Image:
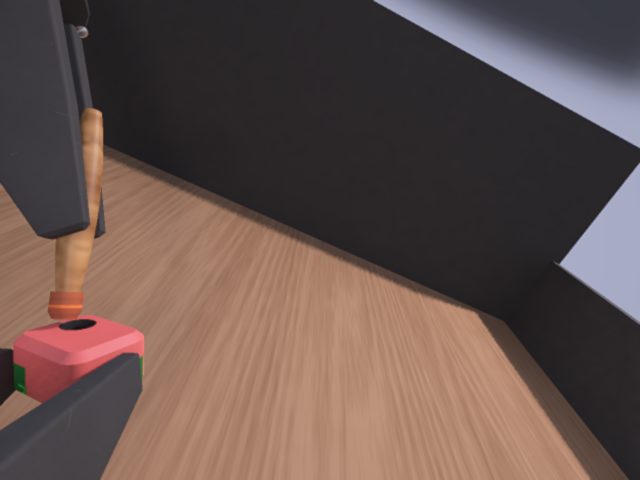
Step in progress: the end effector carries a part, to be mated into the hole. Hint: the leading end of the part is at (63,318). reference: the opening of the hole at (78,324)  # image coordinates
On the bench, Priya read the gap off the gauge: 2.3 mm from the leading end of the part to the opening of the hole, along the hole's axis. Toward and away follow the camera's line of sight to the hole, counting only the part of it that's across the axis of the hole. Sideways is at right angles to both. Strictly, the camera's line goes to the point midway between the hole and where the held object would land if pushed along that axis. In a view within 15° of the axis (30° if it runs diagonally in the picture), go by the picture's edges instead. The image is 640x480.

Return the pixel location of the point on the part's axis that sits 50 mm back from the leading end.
(85,166)
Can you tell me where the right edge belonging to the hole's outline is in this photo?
(95,322)
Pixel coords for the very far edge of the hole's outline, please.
(77,319)
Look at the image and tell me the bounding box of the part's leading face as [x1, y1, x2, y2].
[51, 318, 76, 319]
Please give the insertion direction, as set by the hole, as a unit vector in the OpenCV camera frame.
[-0.08, 0.99, 0.13]
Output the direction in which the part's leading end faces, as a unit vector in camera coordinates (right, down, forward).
[-0.03, 0.99, -0.16]
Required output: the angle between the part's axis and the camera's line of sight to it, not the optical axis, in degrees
86°
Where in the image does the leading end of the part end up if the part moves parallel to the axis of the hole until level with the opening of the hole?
(63,325)
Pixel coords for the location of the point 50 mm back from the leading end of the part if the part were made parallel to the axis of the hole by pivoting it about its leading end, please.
(62,156)
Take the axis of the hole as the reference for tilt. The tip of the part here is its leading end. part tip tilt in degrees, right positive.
-7
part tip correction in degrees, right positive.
7
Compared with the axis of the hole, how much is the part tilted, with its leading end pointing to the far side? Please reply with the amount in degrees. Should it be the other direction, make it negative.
-15
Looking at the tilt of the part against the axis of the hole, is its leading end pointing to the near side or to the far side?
near side
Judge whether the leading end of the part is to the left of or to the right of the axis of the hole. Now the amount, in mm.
left, 3.7 mm
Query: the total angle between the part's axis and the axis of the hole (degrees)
17°
